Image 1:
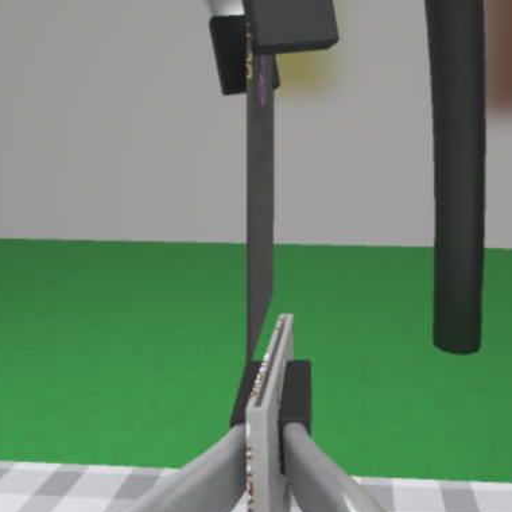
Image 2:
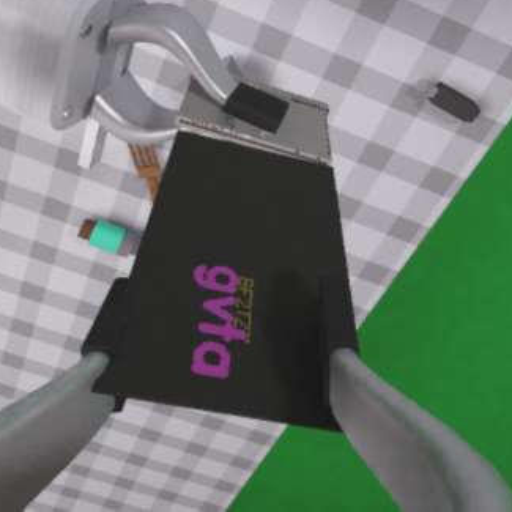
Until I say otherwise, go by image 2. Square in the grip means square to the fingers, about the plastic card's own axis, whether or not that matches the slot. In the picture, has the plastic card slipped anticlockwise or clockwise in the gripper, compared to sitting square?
clockwise

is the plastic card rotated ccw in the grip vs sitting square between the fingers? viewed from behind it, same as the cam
no

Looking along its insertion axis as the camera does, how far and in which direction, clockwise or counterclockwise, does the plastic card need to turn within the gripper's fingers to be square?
It needs to turn 17.7° counterclockwise in the fingers.

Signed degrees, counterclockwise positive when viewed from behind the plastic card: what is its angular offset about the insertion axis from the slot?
+2.7

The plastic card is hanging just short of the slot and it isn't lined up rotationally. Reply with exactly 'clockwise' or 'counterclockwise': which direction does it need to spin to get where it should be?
clockwise

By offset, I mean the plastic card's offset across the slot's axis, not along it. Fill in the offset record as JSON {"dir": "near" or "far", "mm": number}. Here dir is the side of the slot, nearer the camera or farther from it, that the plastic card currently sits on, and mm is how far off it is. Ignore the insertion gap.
{"dir": "near", "mm": 2.7}

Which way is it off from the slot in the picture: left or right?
Right

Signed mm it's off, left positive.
-0.9 mm

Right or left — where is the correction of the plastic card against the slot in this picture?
Left
